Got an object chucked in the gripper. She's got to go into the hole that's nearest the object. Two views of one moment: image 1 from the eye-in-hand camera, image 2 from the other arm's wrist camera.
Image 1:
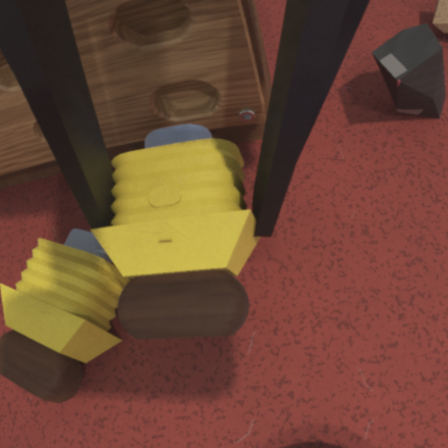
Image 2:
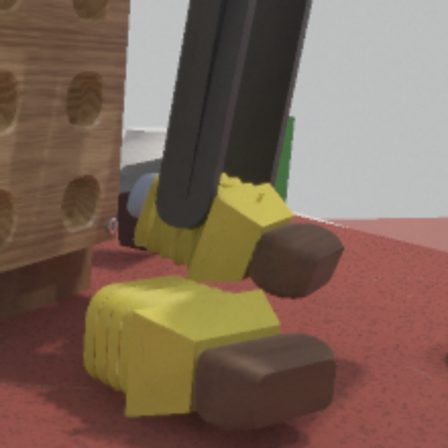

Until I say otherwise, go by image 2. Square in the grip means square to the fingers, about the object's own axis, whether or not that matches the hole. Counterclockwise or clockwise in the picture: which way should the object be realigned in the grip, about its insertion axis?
clockwise
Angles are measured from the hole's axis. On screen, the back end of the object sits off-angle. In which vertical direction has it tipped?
Down
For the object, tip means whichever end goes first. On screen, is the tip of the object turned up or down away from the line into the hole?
up
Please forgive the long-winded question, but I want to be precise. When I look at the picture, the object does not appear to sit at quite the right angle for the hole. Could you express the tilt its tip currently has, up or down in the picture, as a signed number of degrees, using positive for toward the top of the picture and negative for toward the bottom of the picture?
+15°
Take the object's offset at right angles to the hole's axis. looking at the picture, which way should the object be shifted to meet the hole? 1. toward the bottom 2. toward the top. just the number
1
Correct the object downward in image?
Yes
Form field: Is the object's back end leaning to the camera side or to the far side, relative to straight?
The back end leans 3° to the far side.
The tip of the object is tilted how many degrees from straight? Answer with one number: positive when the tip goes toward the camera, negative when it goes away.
+3°
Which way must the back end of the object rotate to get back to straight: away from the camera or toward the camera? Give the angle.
Toward the camera, 3°
